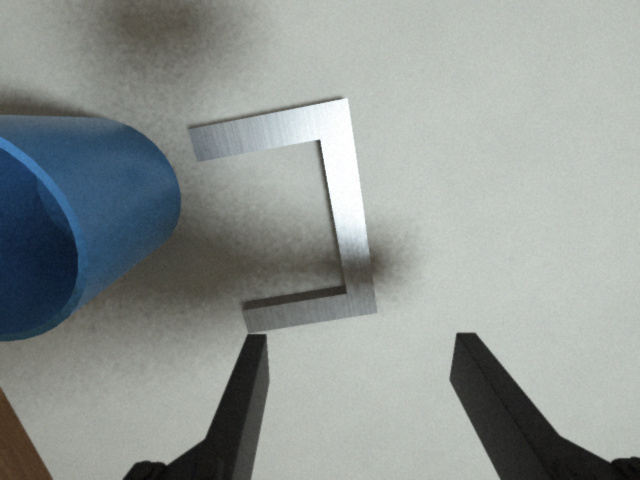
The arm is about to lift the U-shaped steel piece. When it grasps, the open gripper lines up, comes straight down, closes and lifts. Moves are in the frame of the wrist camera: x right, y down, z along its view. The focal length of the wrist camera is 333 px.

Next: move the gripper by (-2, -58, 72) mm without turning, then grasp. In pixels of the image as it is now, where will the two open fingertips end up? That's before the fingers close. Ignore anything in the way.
(283, 223) and (404, 223)

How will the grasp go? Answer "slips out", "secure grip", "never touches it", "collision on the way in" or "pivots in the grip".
secure grip
